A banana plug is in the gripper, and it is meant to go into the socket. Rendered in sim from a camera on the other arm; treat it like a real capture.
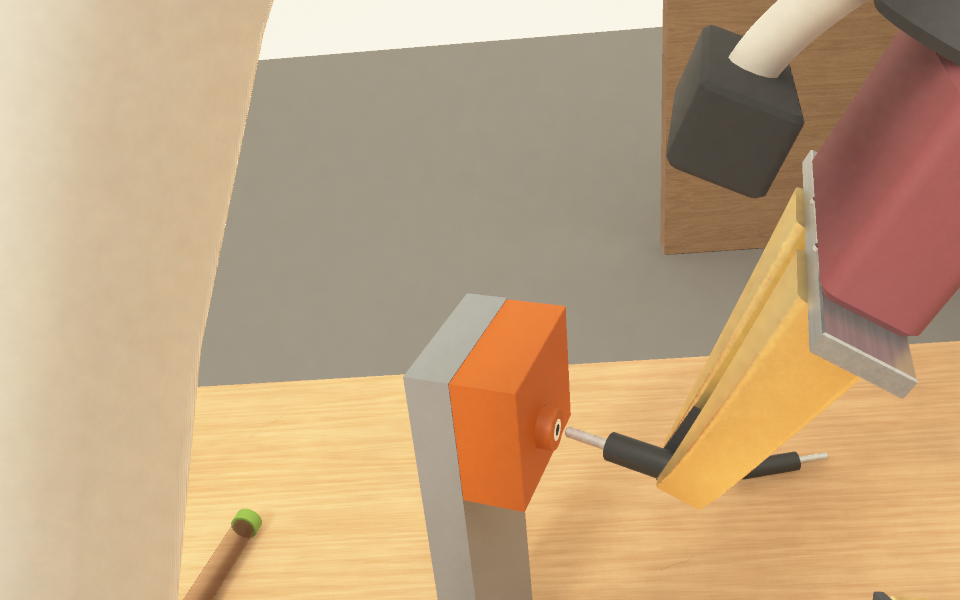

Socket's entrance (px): (557, 429)
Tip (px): (566, 431)
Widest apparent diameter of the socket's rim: 12 px
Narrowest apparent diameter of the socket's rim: 3 px
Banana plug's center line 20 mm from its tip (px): (615, 448)
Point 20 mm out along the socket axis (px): (610, 438)
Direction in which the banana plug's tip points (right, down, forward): [-0.80, -0.21, 0.56]
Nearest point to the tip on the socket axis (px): (566, 431)
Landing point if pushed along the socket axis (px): (557, 429)
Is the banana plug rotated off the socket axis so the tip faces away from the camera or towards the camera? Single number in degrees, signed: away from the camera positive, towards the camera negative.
12
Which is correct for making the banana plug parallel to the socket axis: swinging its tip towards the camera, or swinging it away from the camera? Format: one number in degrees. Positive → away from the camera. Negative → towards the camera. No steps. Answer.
-12
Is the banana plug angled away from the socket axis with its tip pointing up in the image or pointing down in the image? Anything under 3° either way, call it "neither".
Up
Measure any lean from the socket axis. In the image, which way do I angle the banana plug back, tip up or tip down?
Tip down
